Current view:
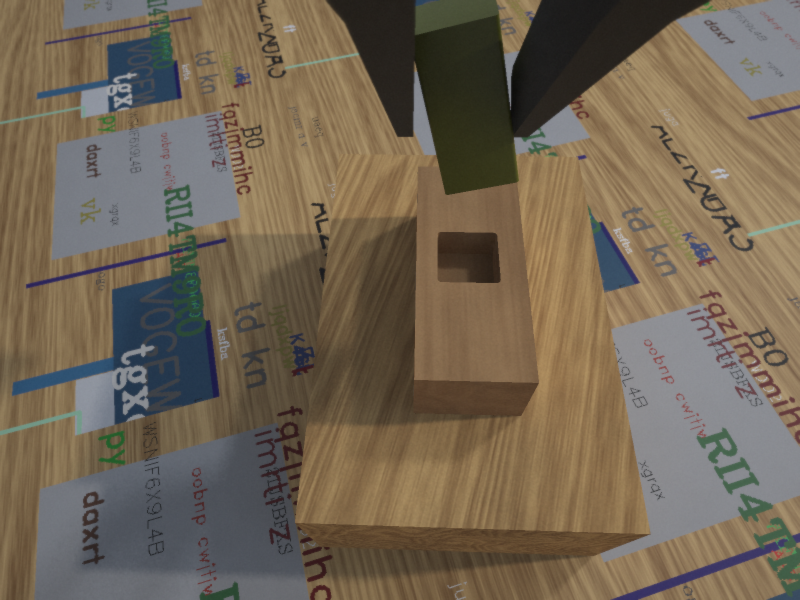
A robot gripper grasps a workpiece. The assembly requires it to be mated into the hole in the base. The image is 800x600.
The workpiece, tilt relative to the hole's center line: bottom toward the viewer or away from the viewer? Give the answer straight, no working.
toward
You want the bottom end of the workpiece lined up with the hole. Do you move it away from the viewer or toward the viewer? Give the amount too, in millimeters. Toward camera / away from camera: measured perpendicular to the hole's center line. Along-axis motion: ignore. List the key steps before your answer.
Bottom at [479, 168], hole at [468, 256]
Gap along the axis ≈ 35.1 mm
Pushed straight in, it lands at [467, 247]
Its miss has a component of 8.8 px away from the viewer
Scale that way ≈ 2.56 px/mm
Offset = 8.8 / 2.56 = 3.4 mm
Answer: toward, 3.4 mm
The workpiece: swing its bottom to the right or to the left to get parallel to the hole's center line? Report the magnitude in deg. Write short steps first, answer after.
Bottom at [479, 168]
30 mm back along its center line: [460, 56]
If it were straight, that would be at [495, 70]
The difference has a component of 37.6 px to the left
At about 4.51 px/mm, that's 37.6 / 4.51 = 8.3 mm
Its top leans asin(8.3 / 30) = 16° that way, so its bottom points to the right
Answer: left, 16 degrees
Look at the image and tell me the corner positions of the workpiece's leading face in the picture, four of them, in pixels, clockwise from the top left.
[444, 157], [512, 144], [519, 182], [445, 195]
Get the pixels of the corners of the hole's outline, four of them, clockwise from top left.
[437, 231], [497, 232], [501, 283], [437, 282]
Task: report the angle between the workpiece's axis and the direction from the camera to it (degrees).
58 degrees
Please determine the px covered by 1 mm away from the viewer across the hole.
2.6
